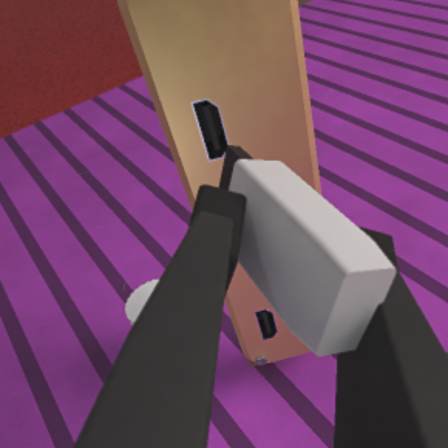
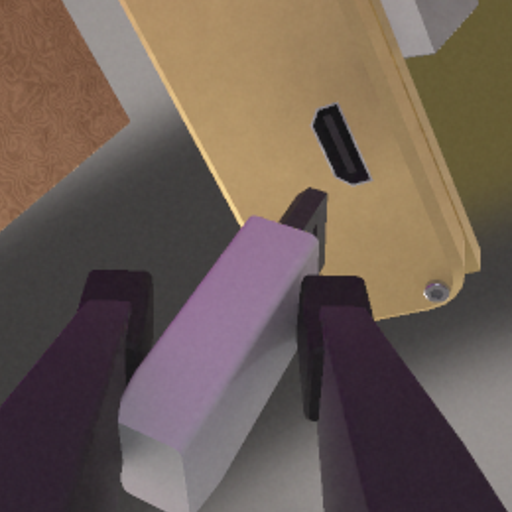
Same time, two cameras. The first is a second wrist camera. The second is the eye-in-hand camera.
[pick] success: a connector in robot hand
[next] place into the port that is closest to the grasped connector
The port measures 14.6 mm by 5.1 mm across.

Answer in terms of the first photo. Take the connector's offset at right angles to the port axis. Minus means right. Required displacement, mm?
1.2 mm

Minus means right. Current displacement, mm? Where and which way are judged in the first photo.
-1.2 mm

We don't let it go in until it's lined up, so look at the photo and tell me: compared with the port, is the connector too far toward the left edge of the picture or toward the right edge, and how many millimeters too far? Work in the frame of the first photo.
Toward the right edge, 1.2 mm

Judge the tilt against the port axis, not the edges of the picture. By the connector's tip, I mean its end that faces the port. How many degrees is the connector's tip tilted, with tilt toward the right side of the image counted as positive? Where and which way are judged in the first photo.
-17°

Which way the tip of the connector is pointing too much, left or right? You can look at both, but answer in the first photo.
It points too much to the left.

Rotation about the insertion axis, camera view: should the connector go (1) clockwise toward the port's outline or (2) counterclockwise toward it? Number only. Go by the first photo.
2
